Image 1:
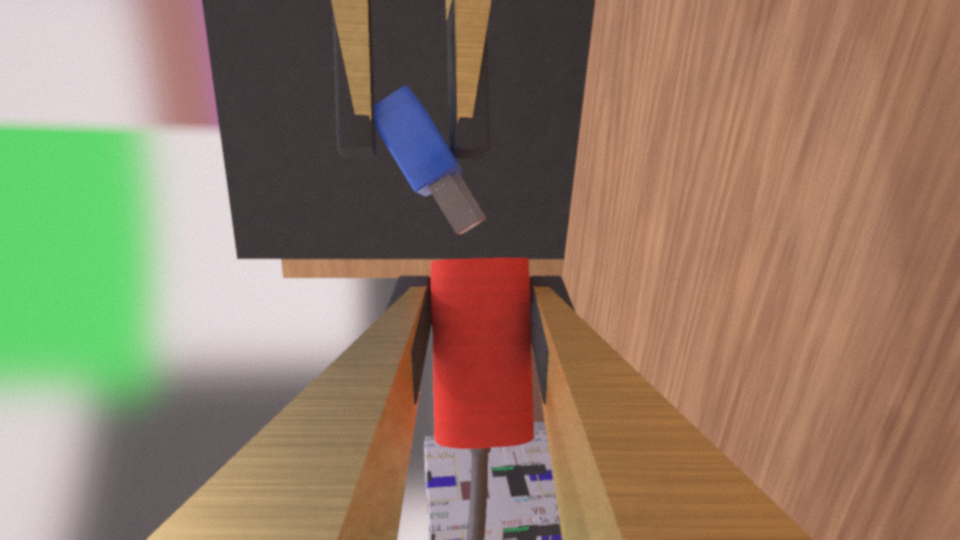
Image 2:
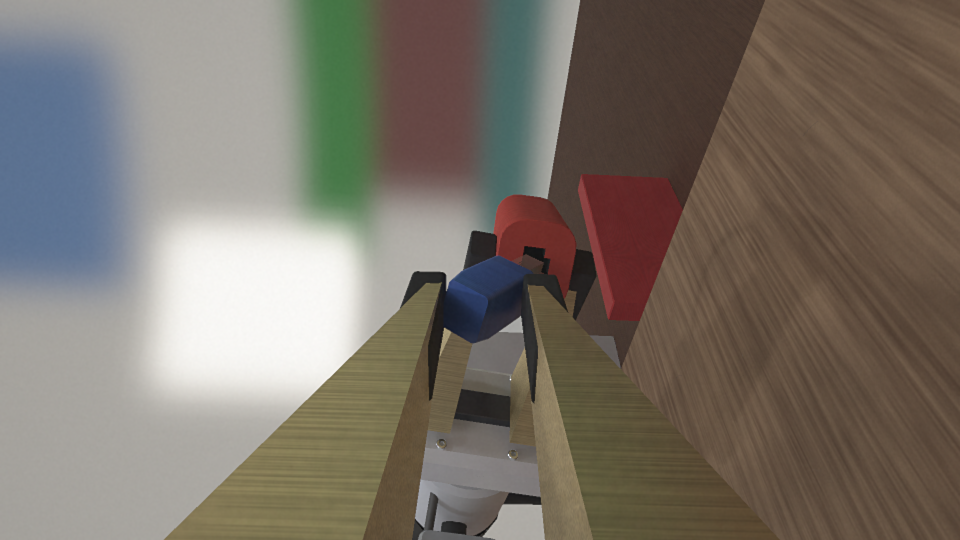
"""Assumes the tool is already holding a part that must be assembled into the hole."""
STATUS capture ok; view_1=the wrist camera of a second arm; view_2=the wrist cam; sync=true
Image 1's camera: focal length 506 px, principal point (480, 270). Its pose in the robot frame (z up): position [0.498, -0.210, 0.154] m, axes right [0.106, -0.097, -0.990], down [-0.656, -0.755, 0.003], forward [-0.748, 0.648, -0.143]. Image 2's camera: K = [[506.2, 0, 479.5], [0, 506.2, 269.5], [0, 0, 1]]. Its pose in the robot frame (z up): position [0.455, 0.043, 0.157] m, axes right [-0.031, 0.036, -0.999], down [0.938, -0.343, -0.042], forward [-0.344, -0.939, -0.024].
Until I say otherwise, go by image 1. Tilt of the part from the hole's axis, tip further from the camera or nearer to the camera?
Further

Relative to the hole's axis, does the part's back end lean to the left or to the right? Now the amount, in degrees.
30° left

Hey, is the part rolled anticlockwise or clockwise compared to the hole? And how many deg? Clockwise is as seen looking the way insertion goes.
9° clockwise
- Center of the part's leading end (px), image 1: (468, 228)
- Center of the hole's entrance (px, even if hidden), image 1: (475, 262)
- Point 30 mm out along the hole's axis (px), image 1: (472, 155)
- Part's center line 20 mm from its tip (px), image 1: (431, 166)
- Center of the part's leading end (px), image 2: (529, 274)
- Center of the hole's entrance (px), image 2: (532, 264)
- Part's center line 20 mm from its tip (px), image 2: (500, 290)
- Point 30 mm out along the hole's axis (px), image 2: (541, 297)
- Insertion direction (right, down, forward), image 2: [0.01, -0.32, 0.95]
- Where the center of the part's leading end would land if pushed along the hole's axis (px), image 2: (527, 265)
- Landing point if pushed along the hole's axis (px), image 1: (469, 262)
